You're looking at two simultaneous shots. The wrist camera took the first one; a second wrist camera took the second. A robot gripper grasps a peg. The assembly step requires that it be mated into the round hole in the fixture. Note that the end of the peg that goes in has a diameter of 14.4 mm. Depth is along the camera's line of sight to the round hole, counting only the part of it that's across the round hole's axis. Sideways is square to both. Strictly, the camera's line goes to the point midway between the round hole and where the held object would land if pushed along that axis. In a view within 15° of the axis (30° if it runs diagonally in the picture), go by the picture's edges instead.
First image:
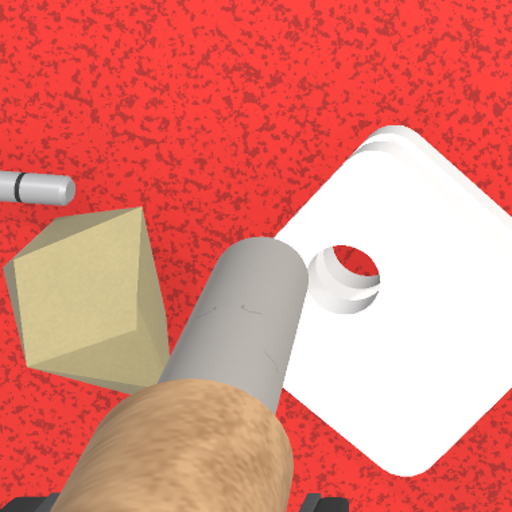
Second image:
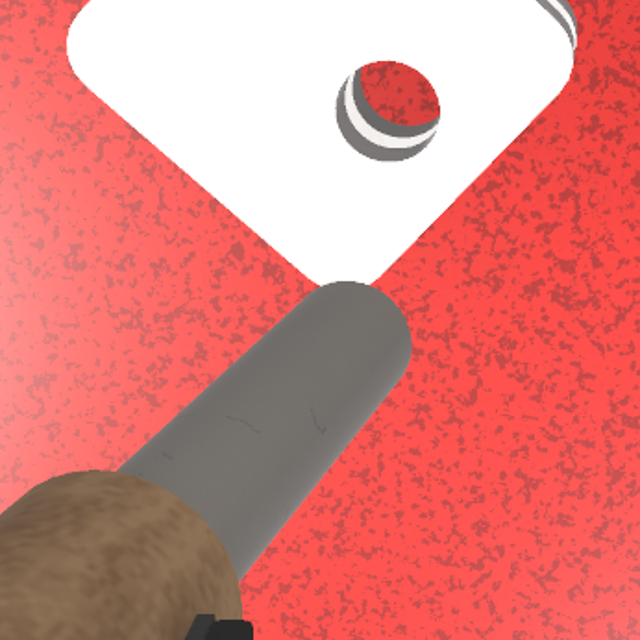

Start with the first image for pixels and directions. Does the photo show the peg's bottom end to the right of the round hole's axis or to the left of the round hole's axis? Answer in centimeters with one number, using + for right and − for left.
-0.17
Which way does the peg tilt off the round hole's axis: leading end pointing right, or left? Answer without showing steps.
Left
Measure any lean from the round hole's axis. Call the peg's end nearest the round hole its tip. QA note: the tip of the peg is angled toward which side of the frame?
Left
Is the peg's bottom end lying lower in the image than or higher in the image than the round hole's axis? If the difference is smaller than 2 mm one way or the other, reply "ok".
Higher
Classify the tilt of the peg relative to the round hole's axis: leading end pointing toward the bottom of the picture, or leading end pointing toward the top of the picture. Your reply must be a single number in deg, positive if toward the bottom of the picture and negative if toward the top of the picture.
-1
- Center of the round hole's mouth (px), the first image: x=343, y=280
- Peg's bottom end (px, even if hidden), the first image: x=261, y=278
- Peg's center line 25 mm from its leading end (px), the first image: x=236, y=345
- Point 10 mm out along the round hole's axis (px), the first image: x=330, y=299
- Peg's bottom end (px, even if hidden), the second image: x=353, y=337
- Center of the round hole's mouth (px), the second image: x=387, y=111
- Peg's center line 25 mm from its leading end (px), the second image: x=270, y=427
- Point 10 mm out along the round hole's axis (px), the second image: x=376, y=128
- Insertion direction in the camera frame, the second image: [-0.03, -0.23, 0.97]
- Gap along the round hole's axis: 4.28 cm
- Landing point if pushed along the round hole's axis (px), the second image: x=404, y=226
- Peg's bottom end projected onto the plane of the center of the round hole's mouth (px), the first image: x=329, y=199
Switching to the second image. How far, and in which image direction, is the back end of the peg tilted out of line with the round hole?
9° to the left
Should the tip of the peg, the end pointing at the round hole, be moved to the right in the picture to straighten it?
No
